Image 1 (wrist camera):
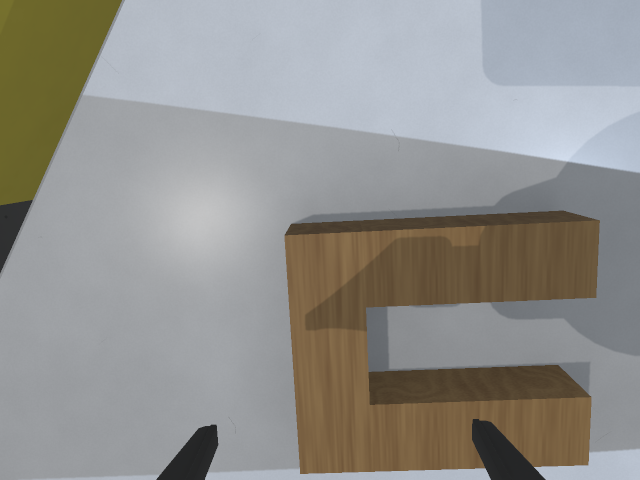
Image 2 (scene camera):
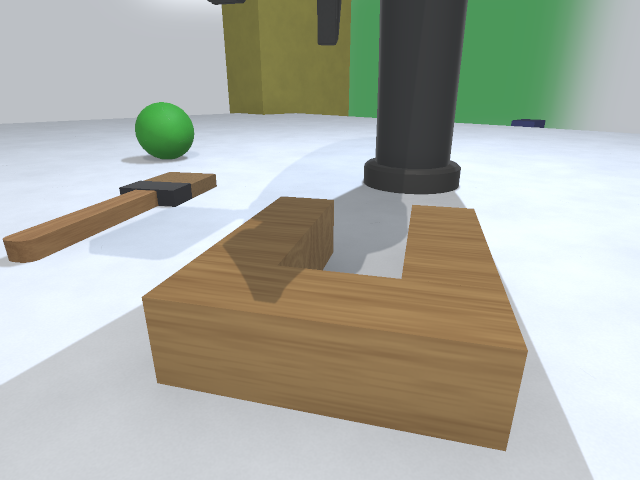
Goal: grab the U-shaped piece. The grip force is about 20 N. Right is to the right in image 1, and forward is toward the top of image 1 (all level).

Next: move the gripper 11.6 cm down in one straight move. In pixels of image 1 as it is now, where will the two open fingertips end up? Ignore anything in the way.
[272, 300] and [406, 296]

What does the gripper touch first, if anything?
The table

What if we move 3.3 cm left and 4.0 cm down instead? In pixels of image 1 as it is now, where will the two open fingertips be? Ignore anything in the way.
[147, 366] and [338, 361]

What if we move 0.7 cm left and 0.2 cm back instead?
[191, 441] and [444, 436]
